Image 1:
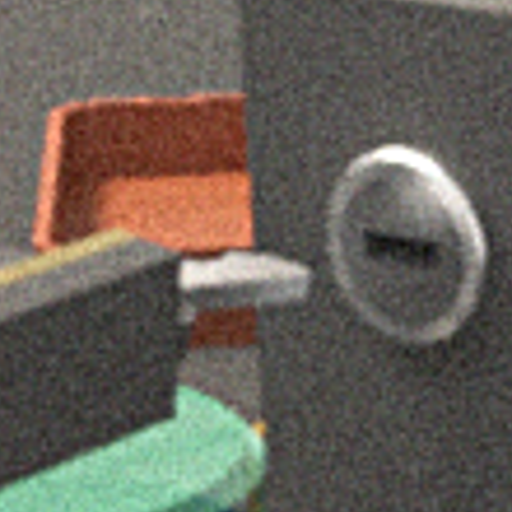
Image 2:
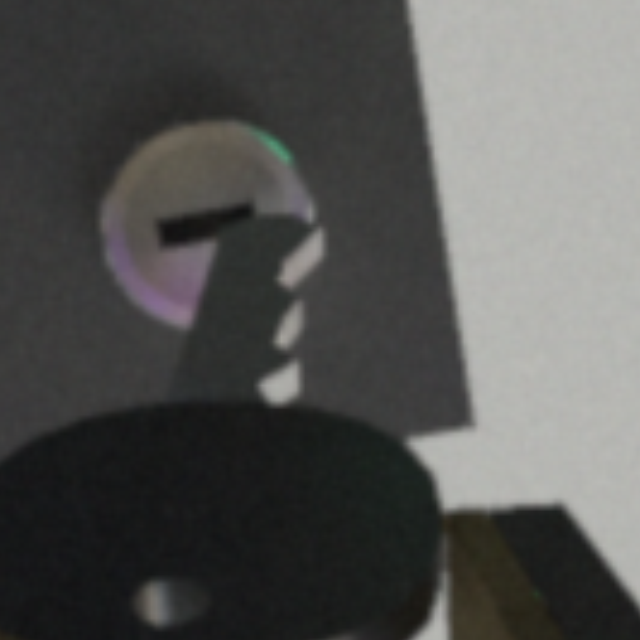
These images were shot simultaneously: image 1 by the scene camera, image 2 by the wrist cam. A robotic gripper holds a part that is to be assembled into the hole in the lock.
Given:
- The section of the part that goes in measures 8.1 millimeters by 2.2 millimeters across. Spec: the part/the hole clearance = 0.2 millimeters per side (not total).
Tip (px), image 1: (282,273)
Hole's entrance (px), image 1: (402,250)
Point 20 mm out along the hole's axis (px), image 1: (257,307)
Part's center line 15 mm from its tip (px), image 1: (199,281)
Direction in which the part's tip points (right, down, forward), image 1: [0.38, -0.14, 0.92]
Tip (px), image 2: (277,226)
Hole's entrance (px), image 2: (207,226)
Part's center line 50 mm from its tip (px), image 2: (184,589)
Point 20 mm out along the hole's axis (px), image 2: (214,264)
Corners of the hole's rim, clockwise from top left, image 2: (154,219), (254,200), (260,232), (160,251)
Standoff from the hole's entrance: 10.2 mm
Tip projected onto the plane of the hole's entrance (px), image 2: (270,209)
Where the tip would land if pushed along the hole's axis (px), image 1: (354,245)
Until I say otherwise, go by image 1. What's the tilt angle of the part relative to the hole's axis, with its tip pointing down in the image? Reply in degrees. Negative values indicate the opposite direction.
7.0
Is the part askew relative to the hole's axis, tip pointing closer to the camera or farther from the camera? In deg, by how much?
Farther, 16.4°
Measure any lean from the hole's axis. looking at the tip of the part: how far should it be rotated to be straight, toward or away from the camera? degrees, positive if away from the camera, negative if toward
-16.4°
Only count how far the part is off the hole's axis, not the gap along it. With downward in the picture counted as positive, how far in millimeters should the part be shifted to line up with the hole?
+1.9 mm
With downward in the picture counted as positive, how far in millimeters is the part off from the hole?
-1.9 mm
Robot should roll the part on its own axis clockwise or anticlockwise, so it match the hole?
anticlockwise
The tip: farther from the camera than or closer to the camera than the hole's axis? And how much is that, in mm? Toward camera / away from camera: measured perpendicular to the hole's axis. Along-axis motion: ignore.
Farther, 5.1 mm
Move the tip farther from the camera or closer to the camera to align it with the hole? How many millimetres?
Closer, 5.1 mm
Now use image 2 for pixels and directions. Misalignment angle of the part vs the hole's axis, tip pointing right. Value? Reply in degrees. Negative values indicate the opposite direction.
9.0
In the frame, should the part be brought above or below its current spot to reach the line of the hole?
Below
